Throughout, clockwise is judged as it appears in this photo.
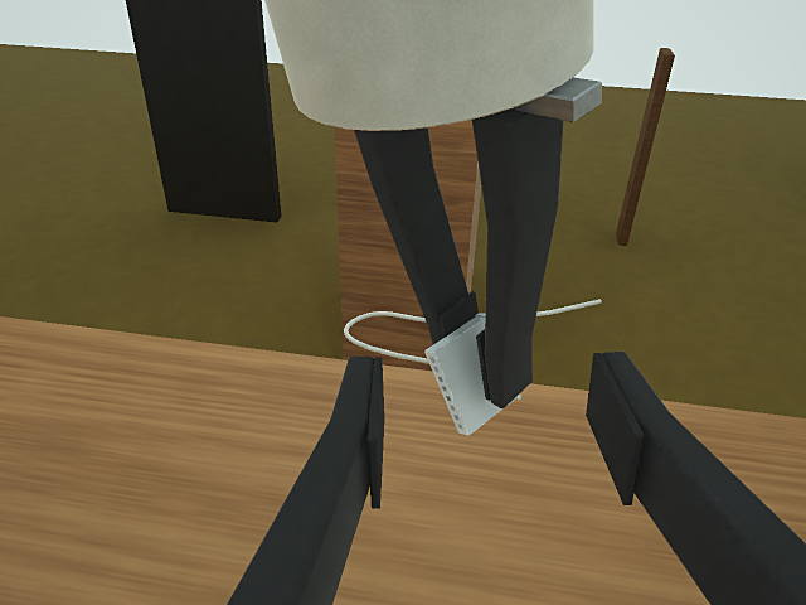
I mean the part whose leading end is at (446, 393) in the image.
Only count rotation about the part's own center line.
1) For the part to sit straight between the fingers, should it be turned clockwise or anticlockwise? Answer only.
clockwise

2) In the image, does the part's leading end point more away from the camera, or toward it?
toward

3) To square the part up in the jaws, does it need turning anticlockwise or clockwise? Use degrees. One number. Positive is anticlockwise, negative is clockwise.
-24
